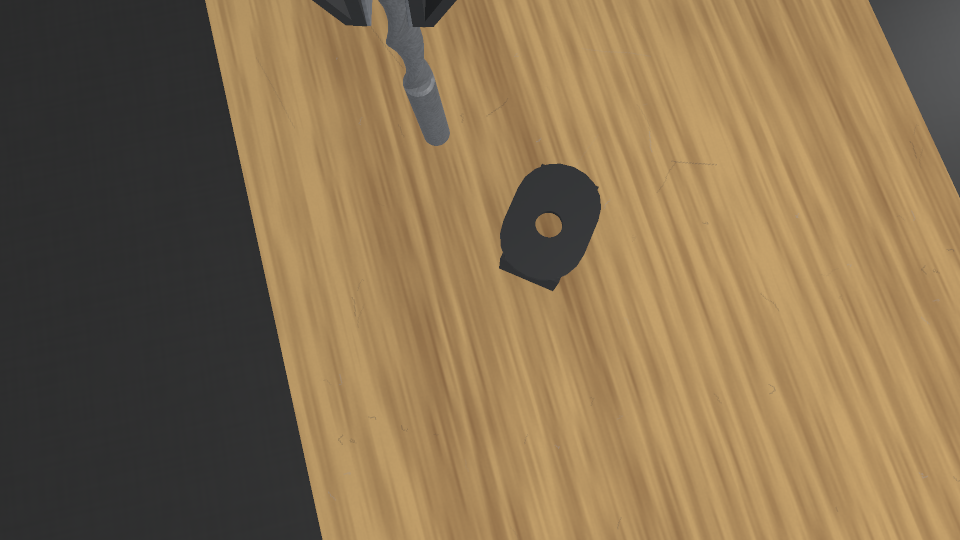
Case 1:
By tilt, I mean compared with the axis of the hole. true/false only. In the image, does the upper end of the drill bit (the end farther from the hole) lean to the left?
true
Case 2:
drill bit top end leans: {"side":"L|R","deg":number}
{"side":"L","deg":3}
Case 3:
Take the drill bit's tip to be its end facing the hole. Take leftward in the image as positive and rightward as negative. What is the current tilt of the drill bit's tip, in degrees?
-3°
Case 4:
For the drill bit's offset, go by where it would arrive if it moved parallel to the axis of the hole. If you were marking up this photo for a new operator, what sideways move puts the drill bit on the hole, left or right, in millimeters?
Right, 32.0 mm
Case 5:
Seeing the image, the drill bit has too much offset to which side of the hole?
The left
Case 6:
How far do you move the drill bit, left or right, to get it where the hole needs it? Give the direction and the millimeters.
32.0 mm right
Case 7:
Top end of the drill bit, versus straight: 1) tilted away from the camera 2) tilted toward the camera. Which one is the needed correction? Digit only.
1
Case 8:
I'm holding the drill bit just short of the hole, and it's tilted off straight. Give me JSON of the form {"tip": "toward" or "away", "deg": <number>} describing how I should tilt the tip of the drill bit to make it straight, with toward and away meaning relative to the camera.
{"tip": "toward", "deg": 3}
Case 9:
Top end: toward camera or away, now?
toward
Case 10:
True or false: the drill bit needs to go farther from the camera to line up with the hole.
False
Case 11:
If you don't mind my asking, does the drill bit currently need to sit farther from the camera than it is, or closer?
closer
